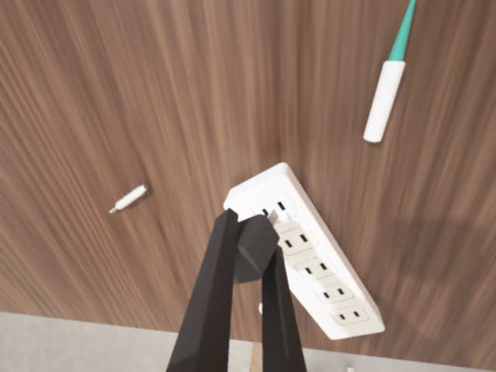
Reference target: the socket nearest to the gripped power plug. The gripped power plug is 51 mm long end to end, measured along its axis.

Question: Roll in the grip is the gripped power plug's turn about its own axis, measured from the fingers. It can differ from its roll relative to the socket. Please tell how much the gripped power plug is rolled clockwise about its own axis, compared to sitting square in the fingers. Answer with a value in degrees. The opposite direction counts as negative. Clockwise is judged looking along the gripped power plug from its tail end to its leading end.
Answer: 7

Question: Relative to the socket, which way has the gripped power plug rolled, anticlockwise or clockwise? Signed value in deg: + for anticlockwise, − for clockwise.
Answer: 2

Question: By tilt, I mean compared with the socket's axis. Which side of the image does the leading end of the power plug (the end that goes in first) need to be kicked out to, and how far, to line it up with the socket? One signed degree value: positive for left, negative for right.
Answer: 15°

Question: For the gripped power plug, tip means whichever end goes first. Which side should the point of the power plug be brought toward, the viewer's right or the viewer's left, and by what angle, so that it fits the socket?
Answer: The viewer's left, 15°

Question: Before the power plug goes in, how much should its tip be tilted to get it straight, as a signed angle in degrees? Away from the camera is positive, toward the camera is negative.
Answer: -3°

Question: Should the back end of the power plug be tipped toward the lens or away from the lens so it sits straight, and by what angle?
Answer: Away from the lens, 3°

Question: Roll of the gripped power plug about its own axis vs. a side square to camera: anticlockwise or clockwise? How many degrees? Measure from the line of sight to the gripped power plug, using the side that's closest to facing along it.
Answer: 30 degrees clockwise

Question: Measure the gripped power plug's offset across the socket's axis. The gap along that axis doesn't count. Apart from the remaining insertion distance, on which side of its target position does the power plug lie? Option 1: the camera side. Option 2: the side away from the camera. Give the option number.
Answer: 1

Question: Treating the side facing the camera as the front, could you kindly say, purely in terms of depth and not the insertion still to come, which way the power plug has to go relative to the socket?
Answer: Toward the back
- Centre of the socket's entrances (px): (273, 209)
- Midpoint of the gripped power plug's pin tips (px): (267, 215)
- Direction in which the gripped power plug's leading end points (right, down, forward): [0.40, -0.40, 0.82]
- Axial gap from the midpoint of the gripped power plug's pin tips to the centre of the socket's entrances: 12.6 mm
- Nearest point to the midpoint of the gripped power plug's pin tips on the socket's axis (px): (272, 220)
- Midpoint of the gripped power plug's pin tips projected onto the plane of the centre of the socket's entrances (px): (269, 204)
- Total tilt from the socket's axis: 15 degrees
